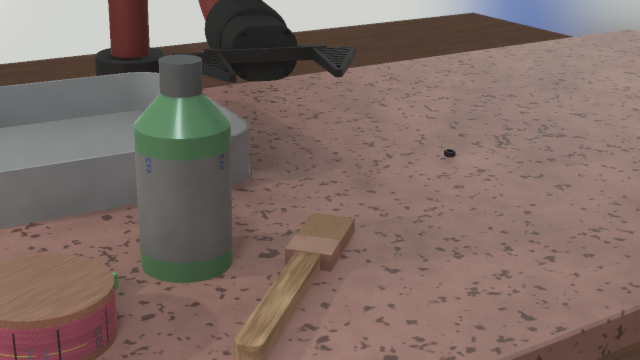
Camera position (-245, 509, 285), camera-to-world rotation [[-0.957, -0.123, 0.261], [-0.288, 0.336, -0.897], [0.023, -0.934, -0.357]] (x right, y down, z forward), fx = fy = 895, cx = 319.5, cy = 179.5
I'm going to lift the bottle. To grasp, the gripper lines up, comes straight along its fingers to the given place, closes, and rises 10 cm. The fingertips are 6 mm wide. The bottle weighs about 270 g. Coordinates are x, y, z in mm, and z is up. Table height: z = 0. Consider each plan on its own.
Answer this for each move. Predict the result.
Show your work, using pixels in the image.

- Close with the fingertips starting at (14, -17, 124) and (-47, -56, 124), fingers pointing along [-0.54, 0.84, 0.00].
Open fingertips: (169, 92) and (275, 87)
Their height above the table: 124 mm
Way in: a finger hits the bottle at (167, 93).
Answer: A finger hits the bottle on the way in.

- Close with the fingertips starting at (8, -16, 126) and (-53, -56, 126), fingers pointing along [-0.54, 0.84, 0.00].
Open fingertips: (176, 90) and (283, 85)
Their height above the table: 126 mm
Way in: a finger hits the bottle at (174, 89).
Answer: A finger hits the bottle on the way in.
